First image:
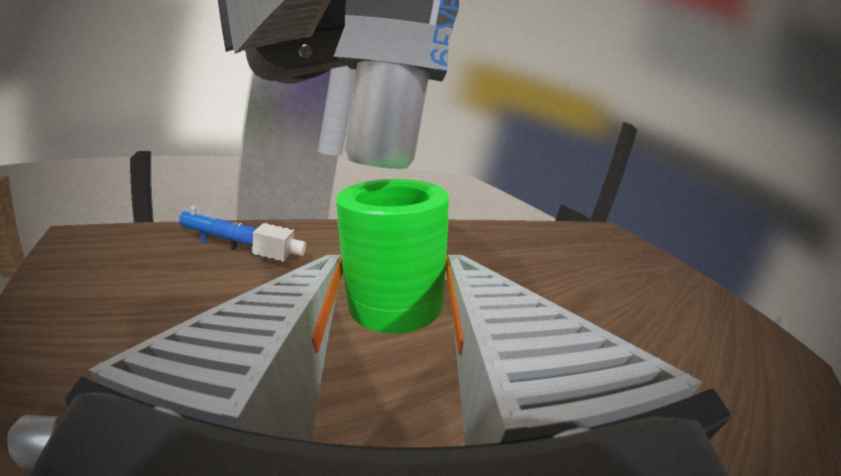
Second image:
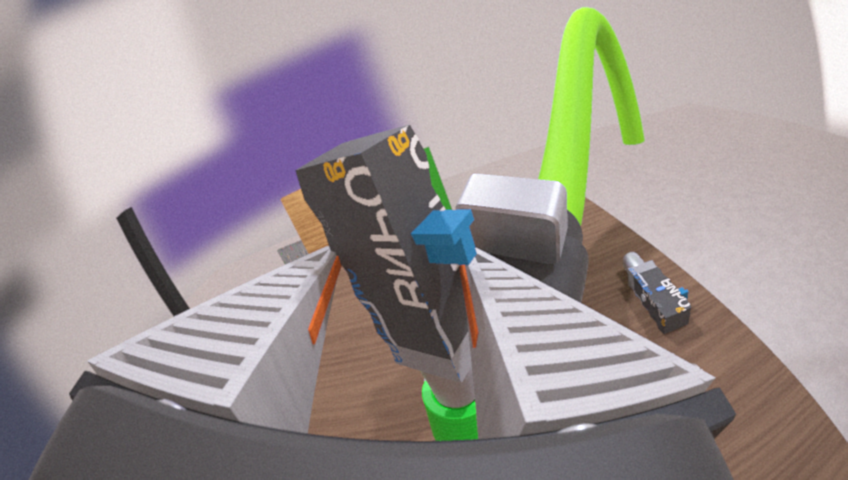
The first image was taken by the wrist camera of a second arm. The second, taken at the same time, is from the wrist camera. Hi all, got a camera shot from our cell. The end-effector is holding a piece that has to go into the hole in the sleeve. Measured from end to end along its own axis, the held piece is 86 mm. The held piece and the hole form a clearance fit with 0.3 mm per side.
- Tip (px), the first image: [378, 162]
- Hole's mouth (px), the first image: [392, 192]
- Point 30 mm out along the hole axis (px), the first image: [391, 59]
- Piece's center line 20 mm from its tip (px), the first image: [391, 78]
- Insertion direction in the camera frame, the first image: [-0.01, 0.90, 0.43]
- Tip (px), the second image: [459, 390]
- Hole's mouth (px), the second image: [456, 388]
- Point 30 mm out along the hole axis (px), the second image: [448, 334]
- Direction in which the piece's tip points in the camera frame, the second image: [0.32, 0.83, 0.46]
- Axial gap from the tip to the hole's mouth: 6 mm
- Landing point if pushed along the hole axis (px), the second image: [460, 399]
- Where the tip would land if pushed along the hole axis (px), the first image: [378, 188]

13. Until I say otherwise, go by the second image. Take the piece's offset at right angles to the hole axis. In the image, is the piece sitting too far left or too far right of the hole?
Right

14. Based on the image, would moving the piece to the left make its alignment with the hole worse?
No

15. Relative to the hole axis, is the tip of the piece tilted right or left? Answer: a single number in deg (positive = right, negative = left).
11

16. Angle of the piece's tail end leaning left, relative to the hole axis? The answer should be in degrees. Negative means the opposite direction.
11

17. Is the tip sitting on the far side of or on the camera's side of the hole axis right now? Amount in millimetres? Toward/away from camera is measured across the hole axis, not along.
Camera's side, 5 mm

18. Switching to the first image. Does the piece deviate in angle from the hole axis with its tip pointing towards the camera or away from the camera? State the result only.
Towards

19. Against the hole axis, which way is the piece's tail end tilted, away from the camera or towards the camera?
Away

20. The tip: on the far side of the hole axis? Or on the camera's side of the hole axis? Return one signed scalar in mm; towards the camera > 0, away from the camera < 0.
-4
